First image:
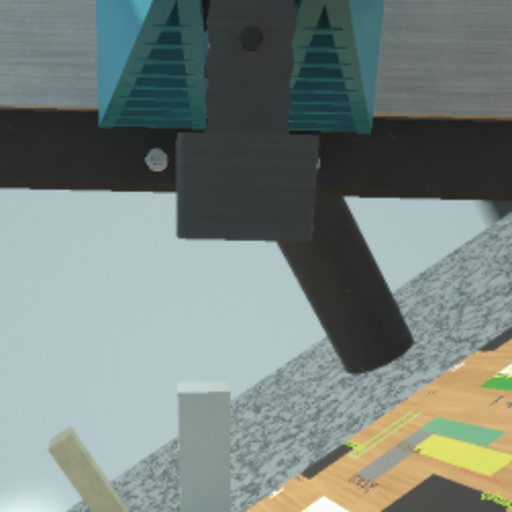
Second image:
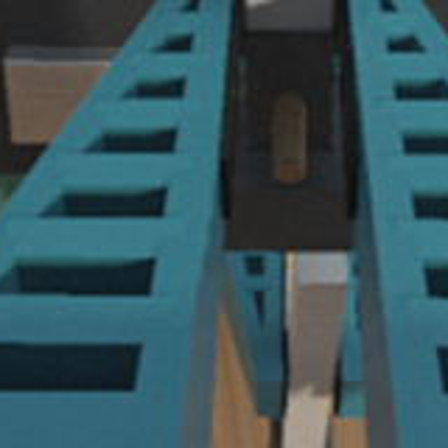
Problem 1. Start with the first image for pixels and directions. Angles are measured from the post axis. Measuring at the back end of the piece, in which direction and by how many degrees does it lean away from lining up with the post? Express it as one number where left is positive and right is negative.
-2°
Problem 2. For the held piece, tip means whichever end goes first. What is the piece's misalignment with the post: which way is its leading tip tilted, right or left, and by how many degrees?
Left, 2 degrees
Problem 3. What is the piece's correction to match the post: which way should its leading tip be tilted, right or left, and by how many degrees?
Right, 2 degrees
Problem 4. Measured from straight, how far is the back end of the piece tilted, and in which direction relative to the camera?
5°, toward the camera
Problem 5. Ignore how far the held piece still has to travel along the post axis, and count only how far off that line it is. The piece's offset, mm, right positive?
5.3 mm
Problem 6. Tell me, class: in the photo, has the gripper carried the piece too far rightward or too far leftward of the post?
It has carried it too far rightward.
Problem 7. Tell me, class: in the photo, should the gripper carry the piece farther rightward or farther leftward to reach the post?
It should carry it farther leftward.
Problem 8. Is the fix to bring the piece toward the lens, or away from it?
Toward the lens, 2.3 mm.
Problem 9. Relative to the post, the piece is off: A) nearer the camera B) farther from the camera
B
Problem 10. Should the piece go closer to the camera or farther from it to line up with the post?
Closer
